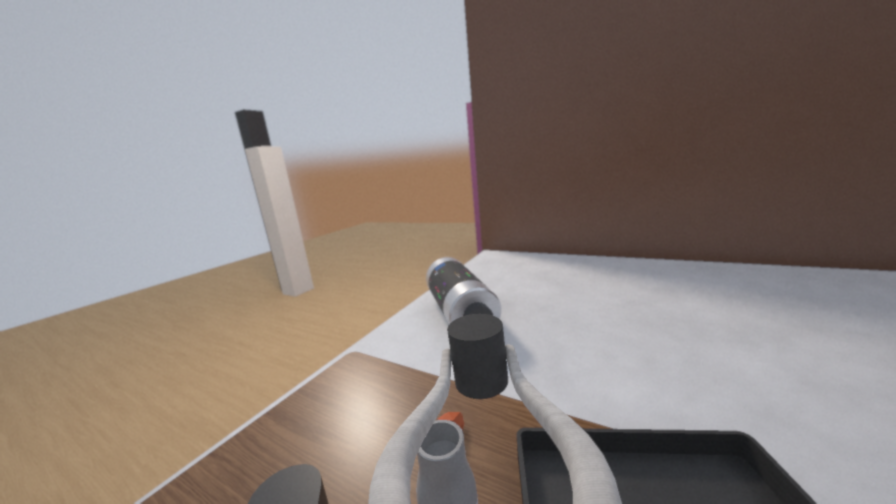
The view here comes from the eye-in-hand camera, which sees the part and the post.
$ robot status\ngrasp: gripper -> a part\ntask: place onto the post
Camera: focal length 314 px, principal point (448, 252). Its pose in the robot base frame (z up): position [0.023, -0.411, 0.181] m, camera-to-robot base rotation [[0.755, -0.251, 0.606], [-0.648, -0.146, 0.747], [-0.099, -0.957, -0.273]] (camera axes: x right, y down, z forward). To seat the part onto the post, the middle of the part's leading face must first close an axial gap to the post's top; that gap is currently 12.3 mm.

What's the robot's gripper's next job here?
Swing the part's back end 2.5 deg toward the camera, pivoting on its lower end. Shift the part 20.4 mm left and 15.8 mm toward the camera. Then push it straight on.

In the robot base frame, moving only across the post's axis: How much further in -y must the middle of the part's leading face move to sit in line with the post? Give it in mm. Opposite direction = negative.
-0.3

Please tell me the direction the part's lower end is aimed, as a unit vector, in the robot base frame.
[0.00, -0.05, -1.00]

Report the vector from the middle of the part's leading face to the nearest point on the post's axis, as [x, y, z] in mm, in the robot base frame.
[-25.8, 0.3, 0.0]

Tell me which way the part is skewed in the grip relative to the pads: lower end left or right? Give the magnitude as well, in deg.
Right, 2.0 deg

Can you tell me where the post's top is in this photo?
(439, 438)

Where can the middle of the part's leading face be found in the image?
(481, 381)

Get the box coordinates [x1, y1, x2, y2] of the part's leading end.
[455, 365, 508, 399]

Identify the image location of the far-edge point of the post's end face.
(439, 419)

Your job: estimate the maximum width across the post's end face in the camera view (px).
49 px

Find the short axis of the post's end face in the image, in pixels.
40 px

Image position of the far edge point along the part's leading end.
(478, 365)

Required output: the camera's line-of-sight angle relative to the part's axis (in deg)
53.8 deg

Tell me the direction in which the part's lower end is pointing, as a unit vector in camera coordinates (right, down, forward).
[0.13, 0.96, 0.23]

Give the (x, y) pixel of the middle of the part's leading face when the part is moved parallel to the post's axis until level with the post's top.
(483, 404)

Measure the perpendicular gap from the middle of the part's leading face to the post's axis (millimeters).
25.8 mm

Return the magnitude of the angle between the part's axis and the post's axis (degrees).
3.1 deg
